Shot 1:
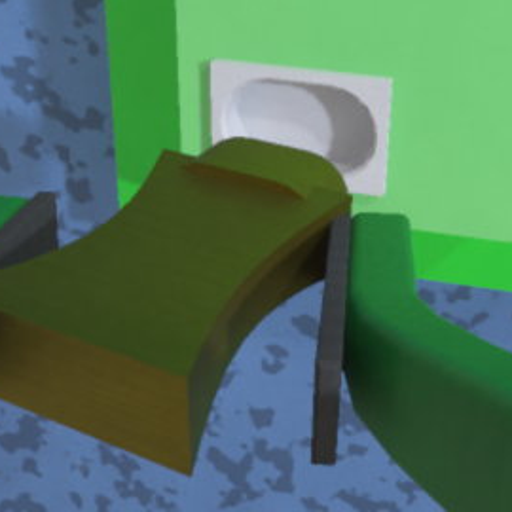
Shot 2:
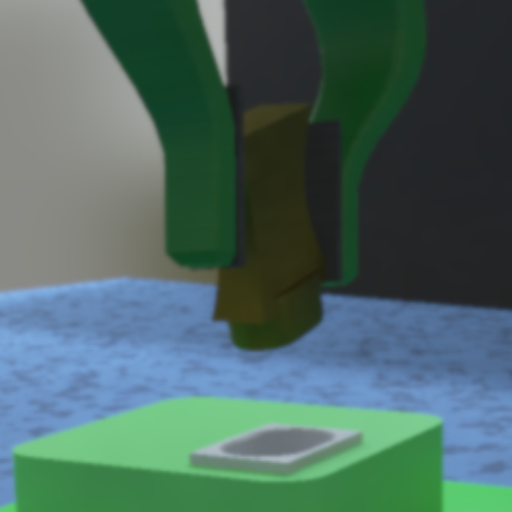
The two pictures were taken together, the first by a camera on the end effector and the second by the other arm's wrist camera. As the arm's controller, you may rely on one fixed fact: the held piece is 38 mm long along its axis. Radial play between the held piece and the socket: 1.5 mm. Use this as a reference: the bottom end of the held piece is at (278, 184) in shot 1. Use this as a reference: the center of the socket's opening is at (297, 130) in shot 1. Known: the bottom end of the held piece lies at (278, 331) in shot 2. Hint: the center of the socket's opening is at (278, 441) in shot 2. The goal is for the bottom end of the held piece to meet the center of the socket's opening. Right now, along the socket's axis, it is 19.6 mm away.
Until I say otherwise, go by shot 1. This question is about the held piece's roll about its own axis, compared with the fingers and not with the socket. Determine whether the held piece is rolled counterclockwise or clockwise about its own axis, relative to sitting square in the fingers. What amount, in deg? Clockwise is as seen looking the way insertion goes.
counterclockwise, 0.4 degrees

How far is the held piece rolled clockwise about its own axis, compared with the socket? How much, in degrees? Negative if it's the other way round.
0.0

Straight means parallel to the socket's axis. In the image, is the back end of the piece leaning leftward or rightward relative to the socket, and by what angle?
Leftward, 11.9°

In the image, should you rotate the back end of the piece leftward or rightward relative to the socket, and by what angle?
Rightward, 11.9°

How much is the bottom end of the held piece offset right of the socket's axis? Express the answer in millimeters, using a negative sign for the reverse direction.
3.0

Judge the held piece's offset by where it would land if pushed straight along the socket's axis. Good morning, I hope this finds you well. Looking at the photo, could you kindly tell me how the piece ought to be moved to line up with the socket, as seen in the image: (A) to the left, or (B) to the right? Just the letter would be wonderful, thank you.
A
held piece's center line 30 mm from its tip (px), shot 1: (124, 321)
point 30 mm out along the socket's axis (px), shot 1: (229, 230)
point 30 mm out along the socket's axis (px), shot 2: (274, 276)
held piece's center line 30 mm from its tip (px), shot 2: (256, 168)
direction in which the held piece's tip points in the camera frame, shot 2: [0.11, 0.92, 0.37]
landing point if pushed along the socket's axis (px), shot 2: (281, 438)
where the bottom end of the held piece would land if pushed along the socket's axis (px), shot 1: (316, 125)

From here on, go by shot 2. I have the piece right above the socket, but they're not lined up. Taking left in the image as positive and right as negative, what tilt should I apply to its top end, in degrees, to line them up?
-5.9°

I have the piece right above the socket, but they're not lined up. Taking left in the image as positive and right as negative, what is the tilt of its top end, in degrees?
5.9°
